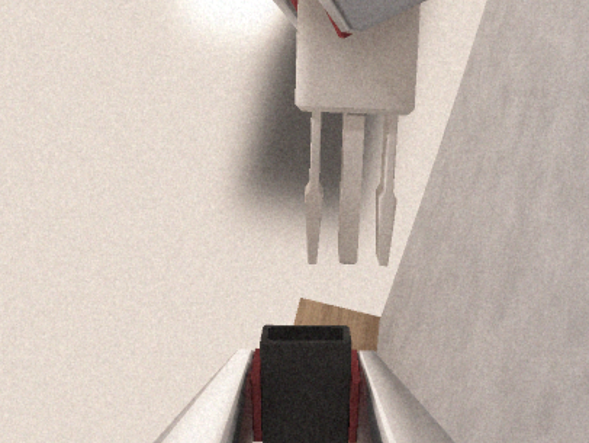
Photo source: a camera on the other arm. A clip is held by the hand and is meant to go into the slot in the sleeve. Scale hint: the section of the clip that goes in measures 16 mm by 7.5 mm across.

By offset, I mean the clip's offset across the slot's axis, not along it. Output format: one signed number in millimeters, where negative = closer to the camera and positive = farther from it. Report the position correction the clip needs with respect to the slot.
14.9
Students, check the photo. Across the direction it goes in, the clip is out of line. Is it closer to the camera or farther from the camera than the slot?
Closer
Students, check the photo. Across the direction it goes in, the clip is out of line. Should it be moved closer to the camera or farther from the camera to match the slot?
Farther
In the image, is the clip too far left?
No
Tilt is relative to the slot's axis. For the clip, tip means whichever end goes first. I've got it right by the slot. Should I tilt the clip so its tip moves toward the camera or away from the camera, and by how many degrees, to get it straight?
Tip toward the camera, 5.2°
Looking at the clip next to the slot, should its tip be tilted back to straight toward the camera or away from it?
Its tip should be tilted back toward the camera.
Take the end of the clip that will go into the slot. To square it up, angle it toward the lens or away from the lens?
Toward the lens
